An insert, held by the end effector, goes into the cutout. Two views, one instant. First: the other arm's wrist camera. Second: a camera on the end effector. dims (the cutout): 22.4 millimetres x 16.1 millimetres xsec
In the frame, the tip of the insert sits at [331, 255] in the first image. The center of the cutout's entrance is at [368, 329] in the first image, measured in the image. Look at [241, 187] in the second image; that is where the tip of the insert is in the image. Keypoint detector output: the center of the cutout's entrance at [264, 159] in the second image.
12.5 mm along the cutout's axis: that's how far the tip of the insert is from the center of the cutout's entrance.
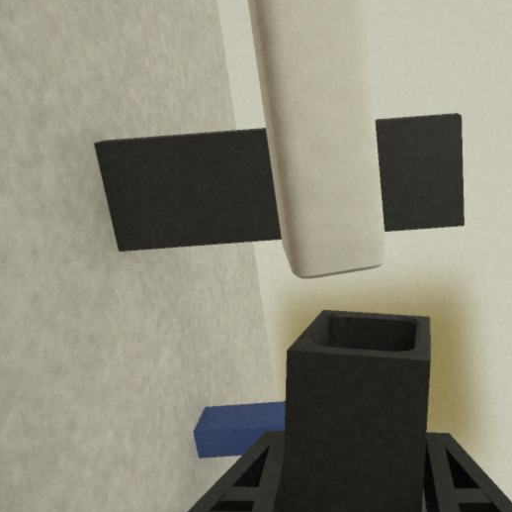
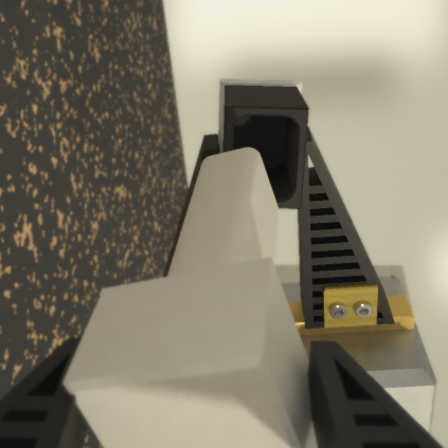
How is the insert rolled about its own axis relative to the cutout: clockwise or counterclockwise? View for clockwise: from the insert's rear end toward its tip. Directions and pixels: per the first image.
Counterclockwise
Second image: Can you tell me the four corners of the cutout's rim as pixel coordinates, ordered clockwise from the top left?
[234, 115], [298, 117], [292, 200], [231, 199]
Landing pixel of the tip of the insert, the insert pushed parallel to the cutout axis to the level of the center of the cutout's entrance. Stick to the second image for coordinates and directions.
[239, 170]
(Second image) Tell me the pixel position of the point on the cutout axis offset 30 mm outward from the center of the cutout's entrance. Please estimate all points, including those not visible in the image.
[272, 203]
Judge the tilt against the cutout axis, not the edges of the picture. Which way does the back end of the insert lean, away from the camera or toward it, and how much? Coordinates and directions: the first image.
Toward the camera, 11 degrees.
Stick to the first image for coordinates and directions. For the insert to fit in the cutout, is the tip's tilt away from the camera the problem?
Yes
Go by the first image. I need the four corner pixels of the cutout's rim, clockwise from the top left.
[332, 312], [417, 318], [414, 351], [306, 344]
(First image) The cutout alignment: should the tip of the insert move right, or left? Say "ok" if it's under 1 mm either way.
Right
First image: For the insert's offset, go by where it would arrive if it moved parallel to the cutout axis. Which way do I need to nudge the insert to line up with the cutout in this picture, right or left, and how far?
Right, 6.5 mm
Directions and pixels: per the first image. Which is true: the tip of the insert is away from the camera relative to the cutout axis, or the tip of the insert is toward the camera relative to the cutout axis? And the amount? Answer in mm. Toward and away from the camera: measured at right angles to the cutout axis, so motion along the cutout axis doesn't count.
Toward, 2.3 mm
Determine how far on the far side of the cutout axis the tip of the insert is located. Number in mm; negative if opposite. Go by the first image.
-2.3
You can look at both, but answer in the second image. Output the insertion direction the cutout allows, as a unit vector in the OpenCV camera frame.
[0.01, -0.33, 0.94]
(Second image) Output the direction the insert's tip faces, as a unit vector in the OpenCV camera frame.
[0.13, -0.50, 0.85]
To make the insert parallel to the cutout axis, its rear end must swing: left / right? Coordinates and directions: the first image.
Right
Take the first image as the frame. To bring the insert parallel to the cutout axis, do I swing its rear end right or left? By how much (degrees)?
Right, 8°
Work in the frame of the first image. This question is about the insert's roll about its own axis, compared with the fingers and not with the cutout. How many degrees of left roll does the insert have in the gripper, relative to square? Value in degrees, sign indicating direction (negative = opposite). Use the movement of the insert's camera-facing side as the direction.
-20
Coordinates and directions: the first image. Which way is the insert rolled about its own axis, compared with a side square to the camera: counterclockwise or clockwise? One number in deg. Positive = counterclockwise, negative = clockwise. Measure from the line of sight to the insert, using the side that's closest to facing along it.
8
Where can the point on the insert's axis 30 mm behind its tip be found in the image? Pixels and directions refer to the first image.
[308, 58]
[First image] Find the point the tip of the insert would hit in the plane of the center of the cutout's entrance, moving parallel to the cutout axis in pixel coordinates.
[329, 331]
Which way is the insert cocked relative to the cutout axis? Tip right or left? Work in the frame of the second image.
Right
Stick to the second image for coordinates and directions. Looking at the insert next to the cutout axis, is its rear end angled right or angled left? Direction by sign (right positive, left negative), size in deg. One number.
-8
